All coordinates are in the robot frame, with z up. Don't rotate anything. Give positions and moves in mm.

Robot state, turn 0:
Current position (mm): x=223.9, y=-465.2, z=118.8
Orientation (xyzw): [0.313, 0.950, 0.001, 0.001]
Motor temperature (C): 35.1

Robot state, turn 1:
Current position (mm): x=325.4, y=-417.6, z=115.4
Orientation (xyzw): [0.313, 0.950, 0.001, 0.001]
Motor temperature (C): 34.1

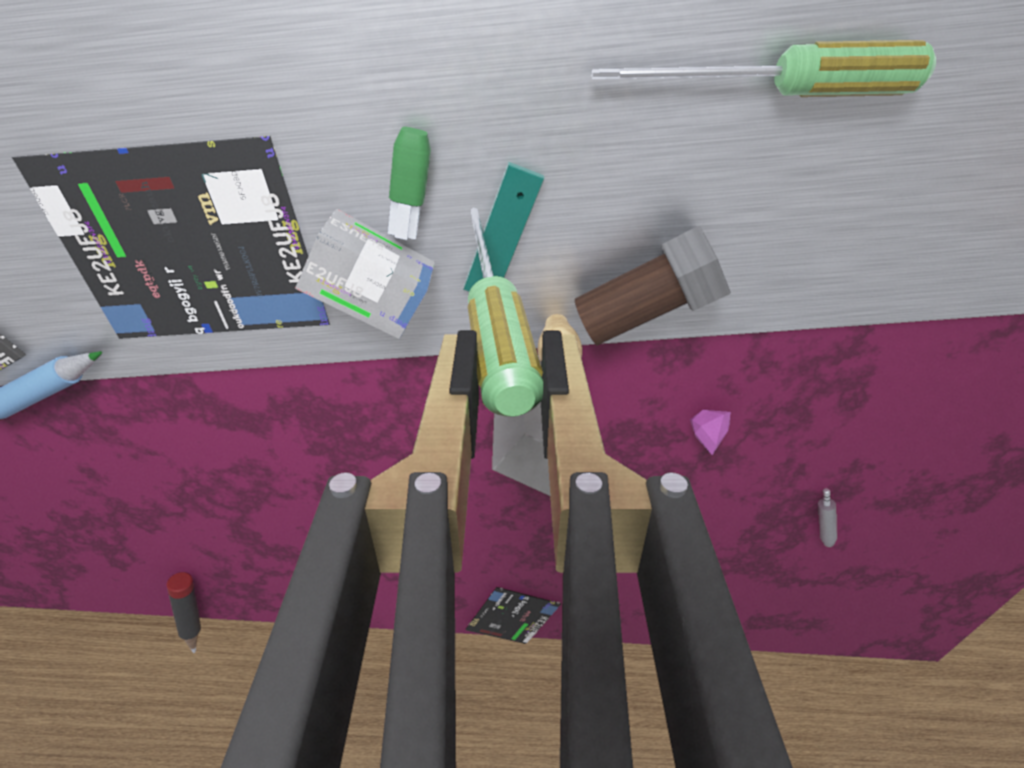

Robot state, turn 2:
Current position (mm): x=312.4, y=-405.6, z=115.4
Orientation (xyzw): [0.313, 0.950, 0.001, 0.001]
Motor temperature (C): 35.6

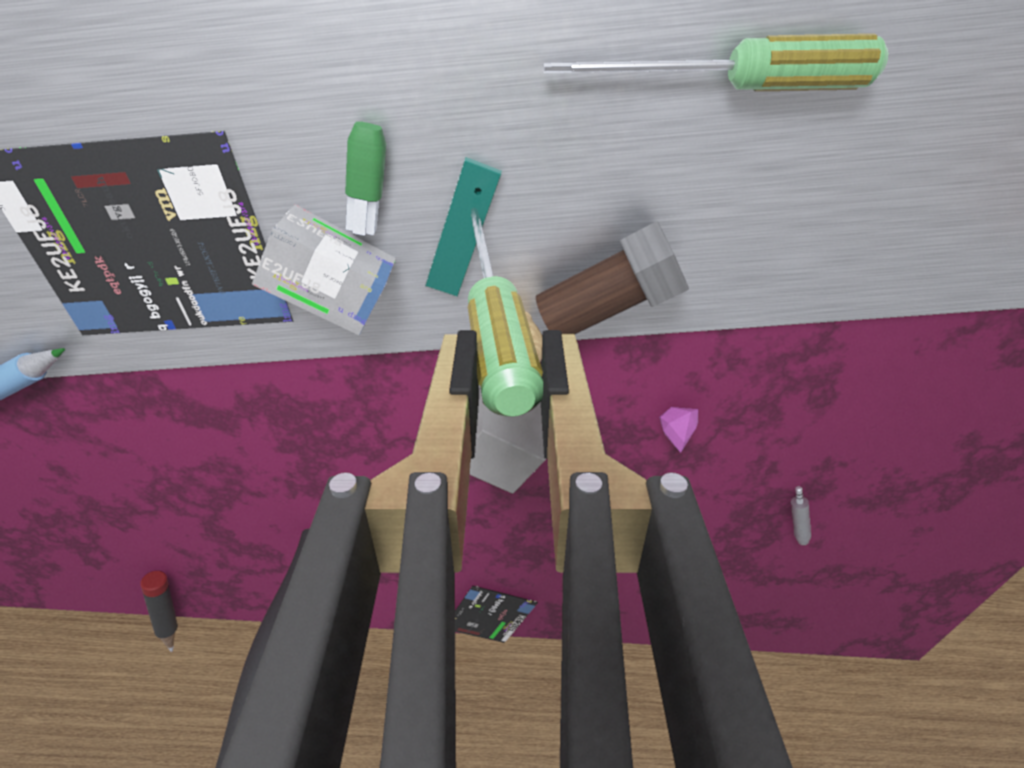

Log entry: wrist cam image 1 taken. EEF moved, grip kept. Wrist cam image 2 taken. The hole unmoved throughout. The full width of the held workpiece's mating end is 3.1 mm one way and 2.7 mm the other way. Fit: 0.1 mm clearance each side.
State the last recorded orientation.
[0.313, 0.950, 0.001, 0.001]
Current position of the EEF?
x=312.4, y=-405.6, z=115.4
